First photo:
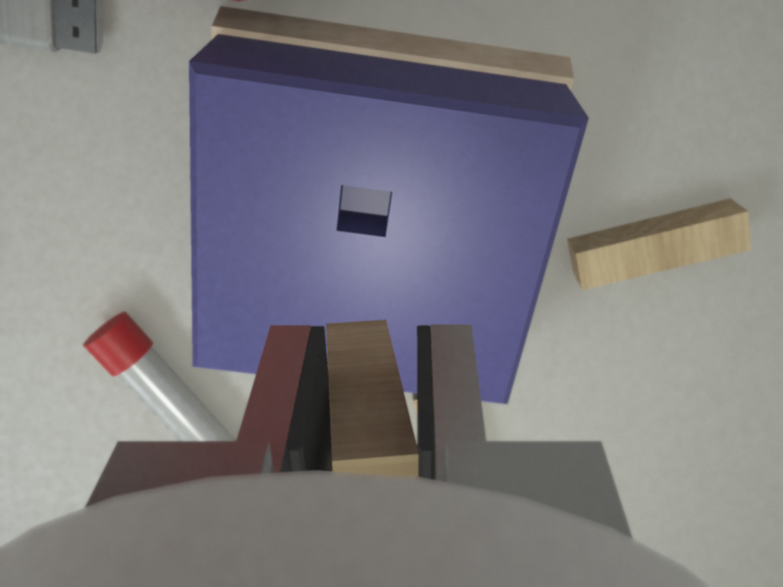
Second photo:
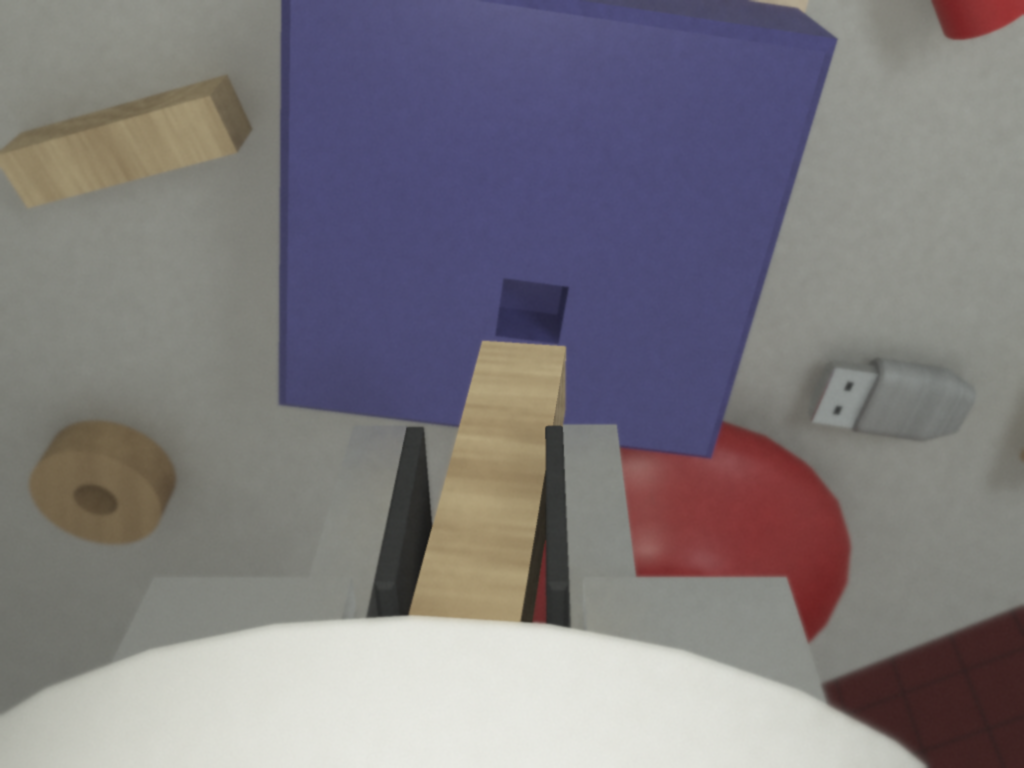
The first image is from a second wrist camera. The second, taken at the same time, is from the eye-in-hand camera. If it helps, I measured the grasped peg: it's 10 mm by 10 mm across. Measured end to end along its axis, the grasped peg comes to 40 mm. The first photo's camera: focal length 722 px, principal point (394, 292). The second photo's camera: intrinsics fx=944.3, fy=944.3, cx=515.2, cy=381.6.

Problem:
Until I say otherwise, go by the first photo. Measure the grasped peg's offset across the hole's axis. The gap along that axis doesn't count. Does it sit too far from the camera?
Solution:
Yes.
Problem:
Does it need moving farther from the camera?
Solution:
No.
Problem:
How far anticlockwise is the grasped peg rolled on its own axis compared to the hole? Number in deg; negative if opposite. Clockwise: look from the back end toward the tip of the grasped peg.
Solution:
+8.9
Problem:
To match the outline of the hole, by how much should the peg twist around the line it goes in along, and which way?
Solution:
Clockwise, 8.9°.
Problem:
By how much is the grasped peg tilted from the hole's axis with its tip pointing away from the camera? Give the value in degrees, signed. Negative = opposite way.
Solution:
+11.7
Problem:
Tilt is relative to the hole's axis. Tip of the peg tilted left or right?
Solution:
Left
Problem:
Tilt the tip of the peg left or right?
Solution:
Right
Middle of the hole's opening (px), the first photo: (363, 211)
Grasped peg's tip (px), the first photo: (357, 348)
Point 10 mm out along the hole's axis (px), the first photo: (360, 233)
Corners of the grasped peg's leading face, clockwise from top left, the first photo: (326, 323), (386, 319), (387, 373), (329, 377)
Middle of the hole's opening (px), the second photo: (531, 311)
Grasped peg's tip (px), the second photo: (524, 375)
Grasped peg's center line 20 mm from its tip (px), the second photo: (499, 498)
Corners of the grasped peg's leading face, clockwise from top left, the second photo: (482, 340), (565, 346), (565, 407), (486, 401)
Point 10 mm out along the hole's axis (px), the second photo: (531, 342)
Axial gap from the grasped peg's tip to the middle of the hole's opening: 34.9 mm
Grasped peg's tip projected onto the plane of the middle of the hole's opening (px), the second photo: (527, 258)
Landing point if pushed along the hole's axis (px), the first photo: (368, 251)
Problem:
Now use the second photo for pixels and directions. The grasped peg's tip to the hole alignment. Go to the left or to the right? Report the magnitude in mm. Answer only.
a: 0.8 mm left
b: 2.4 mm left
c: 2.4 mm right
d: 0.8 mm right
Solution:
d
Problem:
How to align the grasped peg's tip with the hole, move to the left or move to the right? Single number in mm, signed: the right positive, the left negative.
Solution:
+0.8
